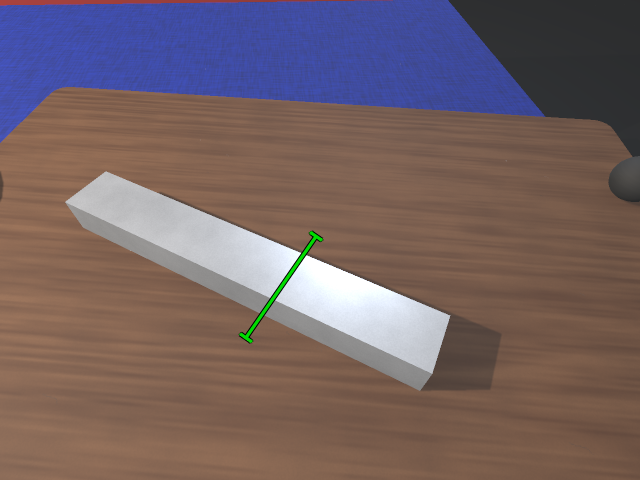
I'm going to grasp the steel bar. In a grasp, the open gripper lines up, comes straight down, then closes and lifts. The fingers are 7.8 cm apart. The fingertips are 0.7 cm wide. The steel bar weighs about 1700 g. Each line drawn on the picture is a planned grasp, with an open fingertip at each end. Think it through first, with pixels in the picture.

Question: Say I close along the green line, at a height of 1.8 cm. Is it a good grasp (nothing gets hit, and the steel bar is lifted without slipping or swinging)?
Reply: Open fingertips: (245, 337) and (316, 236)
Way in: clear.
The fingers overlap it by 0.7 cm from their tips.
Width at the pads: 3.4 cm
Once gripped, the pads press on it head-on.
Weight: about 1700 g
Center of mass: (240, 265), 3.2 cm horizontally from the middle of where it's gripped
That's more twist than the pads can resist.
Answer: No.
